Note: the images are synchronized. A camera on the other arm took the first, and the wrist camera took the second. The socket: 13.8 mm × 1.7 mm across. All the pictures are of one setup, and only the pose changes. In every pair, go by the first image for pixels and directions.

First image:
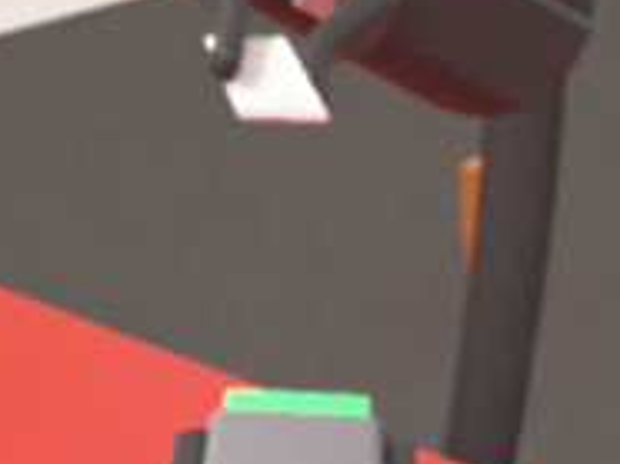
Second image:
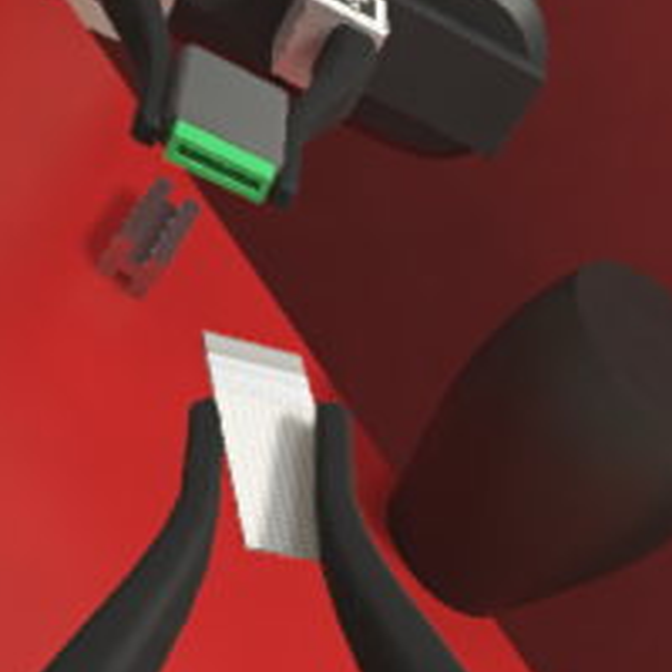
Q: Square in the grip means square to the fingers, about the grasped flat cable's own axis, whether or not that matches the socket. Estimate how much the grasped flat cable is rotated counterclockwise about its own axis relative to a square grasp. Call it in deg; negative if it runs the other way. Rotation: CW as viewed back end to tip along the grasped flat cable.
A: -23

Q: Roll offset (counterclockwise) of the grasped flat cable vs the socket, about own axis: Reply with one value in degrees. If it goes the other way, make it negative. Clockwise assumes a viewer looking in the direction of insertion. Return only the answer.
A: 2

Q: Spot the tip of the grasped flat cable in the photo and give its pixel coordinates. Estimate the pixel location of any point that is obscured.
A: (285,120)

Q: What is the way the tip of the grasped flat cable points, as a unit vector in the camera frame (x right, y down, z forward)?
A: [0.27, 0.61, -0.75]

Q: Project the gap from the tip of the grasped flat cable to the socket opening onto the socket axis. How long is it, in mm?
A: 61.5 mm

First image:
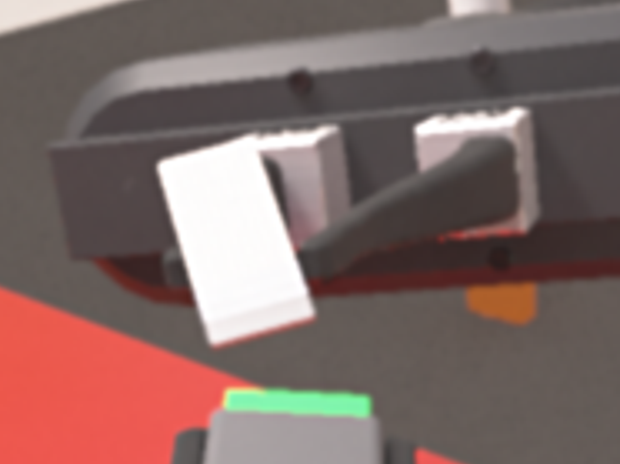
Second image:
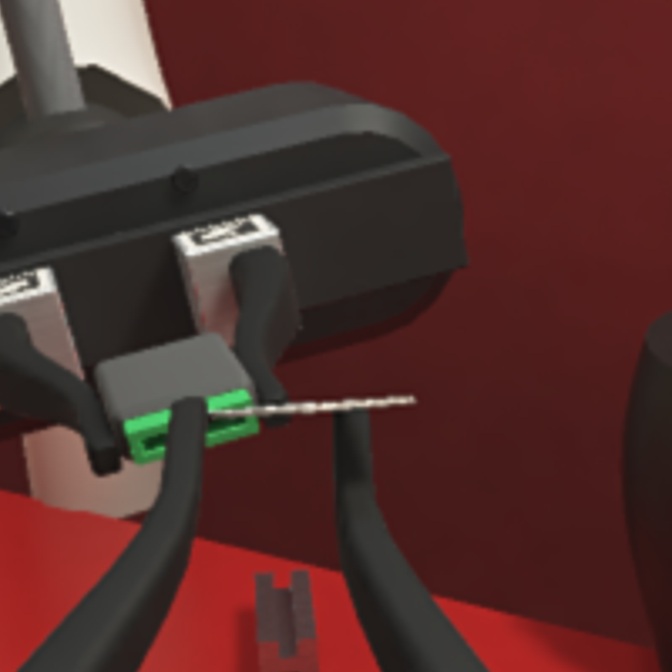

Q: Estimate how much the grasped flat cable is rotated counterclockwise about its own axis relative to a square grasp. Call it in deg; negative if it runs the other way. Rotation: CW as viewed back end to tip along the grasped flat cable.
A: 8

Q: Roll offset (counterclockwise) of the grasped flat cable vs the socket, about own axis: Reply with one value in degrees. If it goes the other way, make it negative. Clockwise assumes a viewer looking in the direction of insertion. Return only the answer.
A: -13

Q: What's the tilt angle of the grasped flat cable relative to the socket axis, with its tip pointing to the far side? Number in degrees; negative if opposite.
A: 14

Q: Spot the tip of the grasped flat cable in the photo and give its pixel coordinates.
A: (263,331)

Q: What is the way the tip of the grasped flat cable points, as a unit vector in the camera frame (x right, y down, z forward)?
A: [0.30, 0.78, -0.55]

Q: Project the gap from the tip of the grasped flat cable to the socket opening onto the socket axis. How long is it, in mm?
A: 10.1 mm

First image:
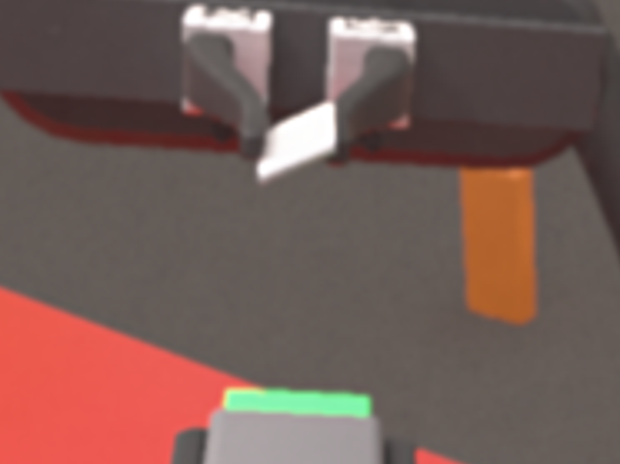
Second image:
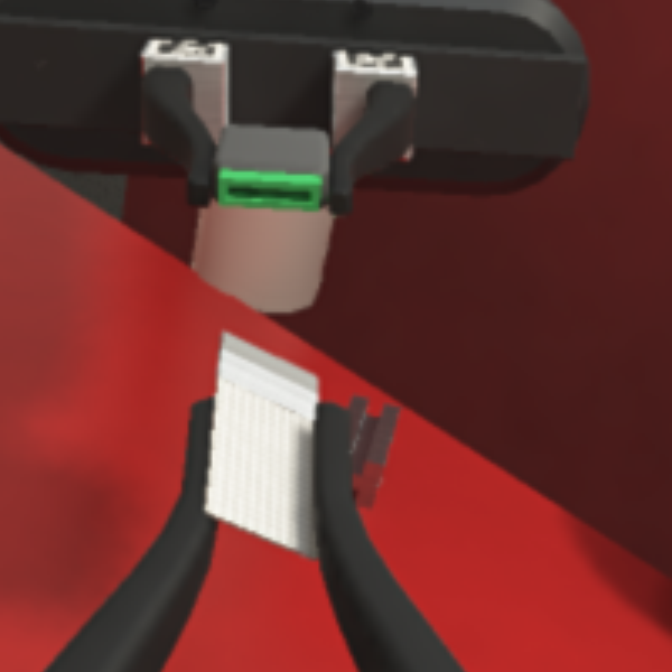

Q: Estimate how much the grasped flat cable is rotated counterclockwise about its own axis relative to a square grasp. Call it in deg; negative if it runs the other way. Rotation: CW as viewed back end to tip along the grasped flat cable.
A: -27

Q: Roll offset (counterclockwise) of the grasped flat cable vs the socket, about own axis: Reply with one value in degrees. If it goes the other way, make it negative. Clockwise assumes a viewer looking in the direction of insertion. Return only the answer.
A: -27

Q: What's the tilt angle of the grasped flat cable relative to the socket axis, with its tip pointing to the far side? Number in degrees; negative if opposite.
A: -10

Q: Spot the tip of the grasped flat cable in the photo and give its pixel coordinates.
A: (297,166)

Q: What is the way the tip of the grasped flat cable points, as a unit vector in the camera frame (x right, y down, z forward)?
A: [0.08, 0.47, -0.88]

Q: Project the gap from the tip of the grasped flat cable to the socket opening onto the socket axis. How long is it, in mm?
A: 70.5 mm

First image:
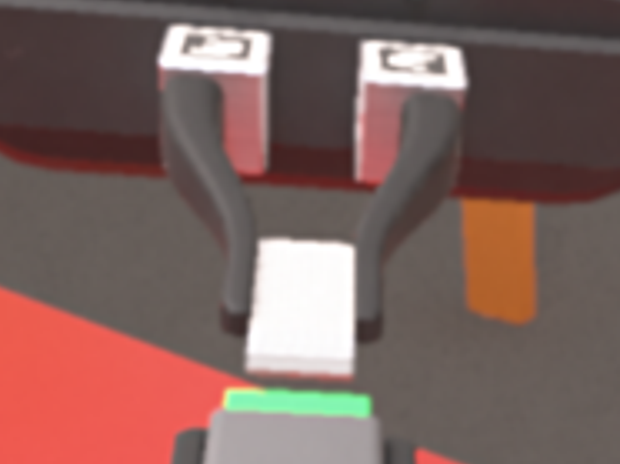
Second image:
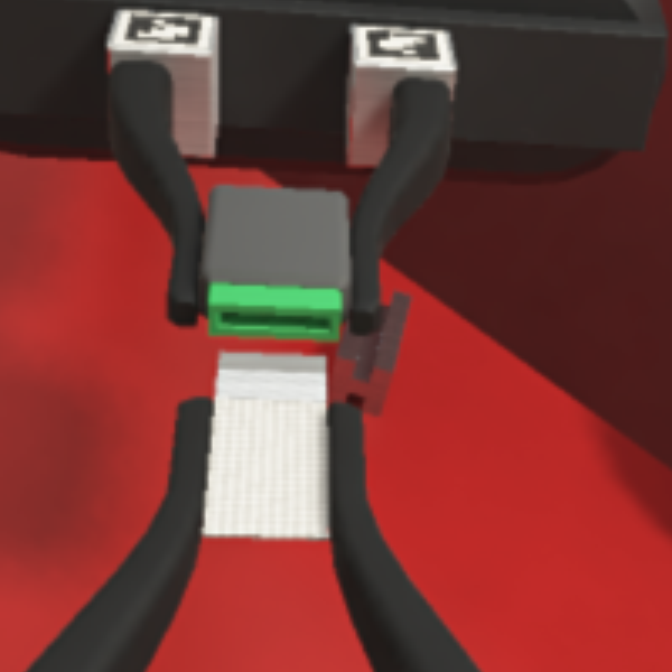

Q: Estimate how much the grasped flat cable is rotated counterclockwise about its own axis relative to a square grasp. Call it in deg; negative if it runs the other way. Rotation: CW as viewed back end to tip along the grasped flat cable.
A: 0

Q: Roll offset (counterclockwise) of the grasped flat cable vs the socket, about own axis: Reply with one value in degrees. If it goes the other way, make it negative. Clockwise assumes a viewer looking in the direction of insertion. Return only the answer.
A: 0

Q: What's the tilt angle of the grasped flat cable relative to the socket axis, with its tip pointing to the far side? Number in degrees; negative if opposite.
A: 0

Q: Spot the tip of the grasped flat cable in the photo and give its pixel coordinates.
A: (299,374)

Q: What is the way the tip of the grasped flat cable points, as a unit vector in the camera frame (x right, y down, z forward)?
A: [0.05, 0.62, -0.78]

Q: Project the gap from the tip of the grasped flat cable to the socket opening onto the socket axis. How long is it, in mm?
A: 8.2 mm
